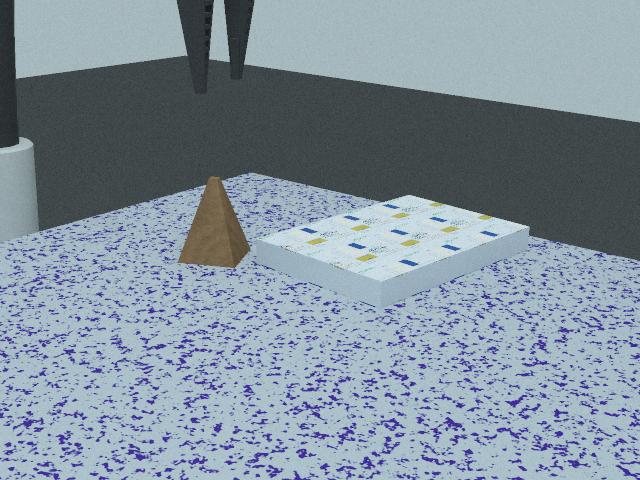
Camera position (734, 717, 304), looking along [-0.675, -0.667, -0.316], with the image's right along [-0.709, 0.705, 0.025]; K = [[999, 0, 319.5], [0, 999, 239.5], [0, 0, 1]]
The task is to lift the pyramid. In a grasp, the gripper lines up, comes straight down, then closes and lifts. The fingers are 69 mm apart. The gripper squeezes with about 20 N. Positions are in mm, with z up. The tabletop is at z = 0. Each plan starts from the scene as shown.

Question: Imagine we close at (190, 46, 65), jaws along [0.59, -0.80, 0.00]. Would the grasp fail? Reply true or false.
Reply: false

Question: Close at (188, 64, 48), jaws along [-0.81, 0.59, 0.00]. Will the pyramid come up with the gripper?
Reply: No.

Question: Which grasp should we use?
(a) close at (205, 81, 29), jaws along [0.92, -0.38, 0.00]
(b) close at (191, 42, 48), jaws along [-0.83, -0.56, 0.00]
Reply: (b)

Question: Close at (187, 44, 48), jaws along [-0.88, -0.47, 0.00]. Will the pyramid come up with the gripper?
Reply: Yes

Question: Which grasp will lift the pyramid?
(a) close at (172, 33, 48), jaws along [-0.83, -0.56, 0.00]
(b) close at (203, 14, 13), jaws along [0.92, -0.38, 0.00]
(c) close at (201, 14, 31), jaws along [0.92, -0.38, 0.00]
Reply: (a)

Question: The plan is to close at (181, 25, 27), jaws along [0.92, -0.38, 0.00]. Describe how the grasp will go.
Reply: It slips out as the fingers close.

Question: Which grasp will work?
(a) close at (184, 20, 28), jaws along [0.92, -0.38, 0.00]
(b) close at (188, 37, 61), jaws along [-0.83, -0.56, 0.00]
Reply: (b)
